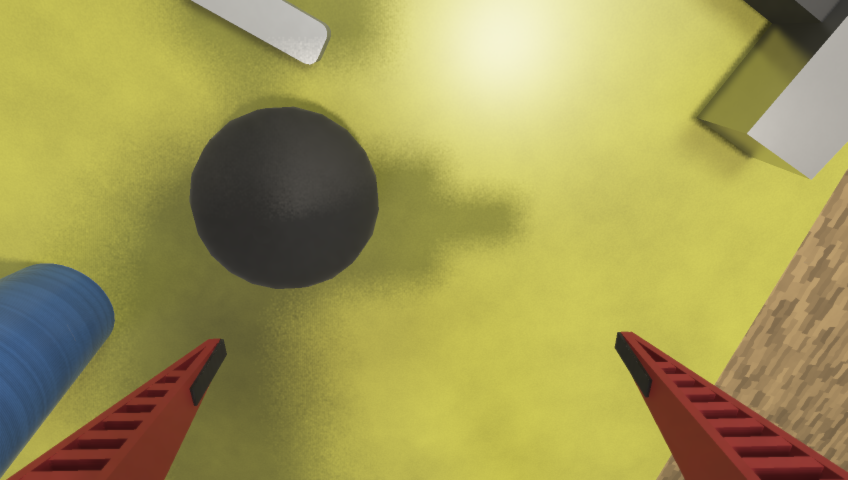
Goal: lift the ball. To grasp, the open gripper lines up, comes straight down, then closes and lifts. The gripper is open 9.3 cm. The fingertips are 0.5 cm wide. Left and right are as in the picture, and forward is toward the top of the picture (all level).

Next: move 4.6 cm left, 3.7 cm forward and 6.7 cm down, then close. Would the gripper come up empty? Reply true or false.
true

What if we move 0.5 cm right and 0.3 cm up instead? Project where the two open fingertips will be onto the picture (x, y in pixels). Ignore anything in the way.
(241, 353) and (640, 346)
